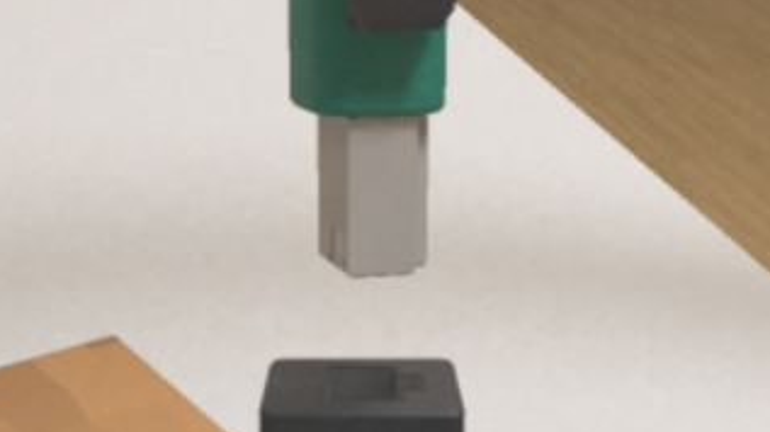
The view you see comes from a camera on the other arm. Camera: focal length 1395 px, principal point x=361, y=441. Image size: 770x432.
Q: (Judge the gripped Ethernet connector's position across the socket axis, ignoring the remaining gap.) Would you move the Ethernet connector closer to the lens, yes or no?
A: Yes
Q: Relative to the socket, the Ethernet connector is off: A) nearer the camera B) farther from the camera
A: B
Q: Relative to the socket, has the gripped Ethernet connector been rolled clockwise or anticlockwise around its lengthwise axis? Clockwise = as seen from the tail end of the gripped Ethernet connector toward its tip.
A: Anticlockwise
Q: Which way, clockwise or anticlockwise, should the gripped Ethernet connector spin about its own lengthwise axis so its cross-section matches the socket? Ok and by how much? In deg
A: 16° clockwise
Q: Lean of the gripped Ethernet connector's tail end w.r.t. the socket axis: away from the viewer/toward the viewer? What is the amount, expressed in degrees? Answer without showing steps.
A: 1° toward
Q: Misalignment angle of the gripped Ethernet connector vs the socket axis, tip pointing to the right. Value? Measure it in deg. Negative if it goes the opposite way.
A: 0
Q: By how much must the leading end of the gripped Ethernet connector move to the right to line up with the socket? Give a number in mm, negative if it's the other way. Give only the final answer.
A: -0.4
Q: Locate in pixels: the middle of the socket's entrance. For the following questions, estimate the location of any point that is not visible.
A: x=361, y=382
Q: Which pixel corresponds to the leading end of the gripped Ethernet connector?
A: x=365, y=264
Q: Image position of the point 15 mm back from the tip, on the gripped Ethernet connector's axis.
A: x=365, y=108
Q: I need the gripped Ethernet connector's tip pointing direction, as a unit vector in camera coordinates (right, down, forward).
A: [0.00, 0.95, 0.32]
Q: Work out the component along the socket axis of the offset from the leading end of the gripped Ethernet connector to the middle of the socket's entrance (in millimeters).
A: 11.6
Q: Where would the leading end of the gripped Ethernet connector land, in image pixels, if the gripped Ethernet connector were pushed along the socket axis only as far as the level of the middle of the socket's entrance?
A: x=365, y=378
